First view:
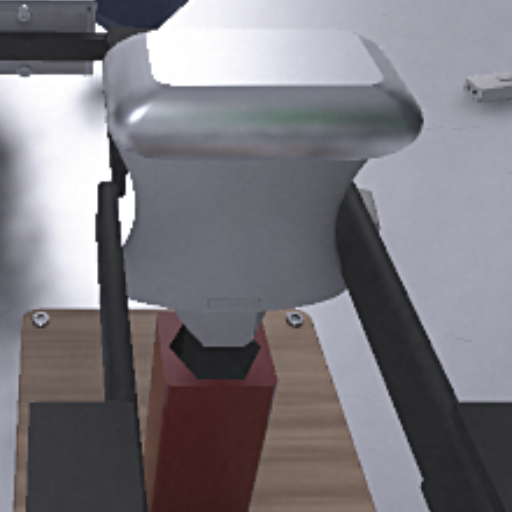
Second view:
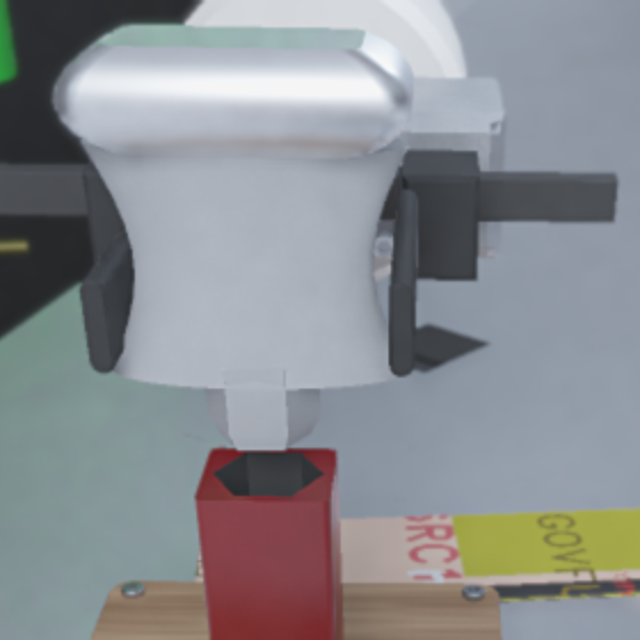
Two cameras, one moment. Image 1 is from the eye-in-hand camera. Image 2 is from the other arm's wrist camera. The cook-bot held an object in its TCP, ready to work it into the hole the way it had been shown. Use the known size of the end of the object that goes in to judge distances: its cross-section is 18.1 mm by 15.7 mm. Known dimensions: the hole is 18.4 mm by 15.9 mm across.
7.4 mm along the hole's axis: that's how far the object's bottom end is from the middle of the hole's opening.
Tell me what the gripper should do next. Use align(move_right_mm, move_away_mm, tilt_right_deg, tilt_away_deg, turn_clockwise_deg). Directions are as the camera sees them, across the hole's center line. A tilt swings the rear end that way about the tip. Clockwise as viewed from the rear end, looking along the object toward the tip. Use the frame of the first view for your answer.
align(0.0, 0.0, 0, 0, 0)
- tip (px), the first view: [218, 321]
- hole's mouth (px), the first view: [214, 346]
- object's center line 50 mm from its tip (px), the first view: [252, 102]
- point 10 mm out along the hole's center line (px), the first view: [220, 311]
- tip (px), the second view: [265, 432]
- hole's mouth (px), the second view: [268, 473]
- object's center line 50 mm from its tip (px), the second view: [242, 103]
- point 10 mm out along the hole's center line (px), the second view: [264, 417]
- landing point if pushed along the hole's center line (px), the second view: [268, 473]
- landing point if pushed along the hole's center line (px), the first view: [214, 346]
